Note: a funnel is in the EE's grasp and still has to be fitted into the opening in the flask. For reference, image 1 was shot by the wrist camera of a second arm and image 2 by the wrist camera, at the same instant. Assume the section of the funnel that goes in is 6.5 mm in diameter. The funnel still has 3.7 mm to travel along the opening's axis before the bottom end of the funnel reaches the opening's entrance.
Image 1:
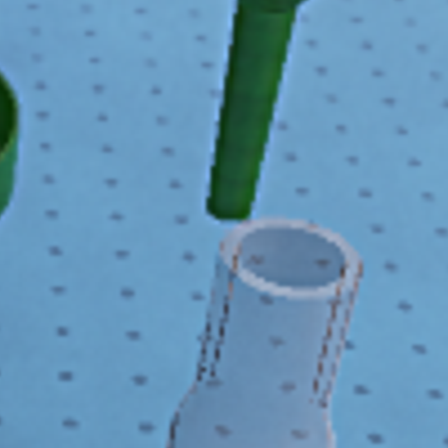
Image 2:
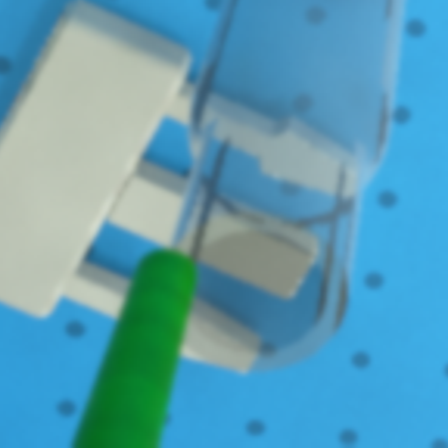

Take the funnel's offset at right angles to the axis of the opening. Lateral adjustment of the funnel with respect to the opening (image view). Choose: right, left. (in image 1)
Right
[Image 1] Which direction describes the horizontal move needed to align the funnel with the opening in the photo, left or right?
Right
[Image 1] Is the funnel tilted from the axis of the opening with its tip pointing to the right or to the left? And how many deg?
right, 0.1°
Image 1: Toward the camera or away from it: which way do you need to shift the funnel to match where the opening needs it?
Toward
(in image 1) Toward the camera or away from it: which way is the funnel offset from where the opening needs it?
Away
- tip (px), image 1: [228, 210]
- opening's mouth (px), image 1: [290, 256]
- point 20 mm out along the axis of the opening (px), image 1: [324, 103]
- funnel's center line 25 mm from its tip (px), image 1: [265, 12]
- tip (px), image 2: [166, 274]
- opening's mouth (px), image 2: [254, 292]
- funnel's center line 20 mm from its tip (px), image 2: [117, 439]
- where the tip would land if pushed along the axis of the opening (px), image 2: [173, 248]
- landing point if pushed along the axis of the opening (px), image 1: [223, 236]
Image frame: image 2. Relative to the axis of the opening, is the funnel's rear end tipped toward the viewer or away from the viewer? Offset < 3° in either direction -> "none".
none
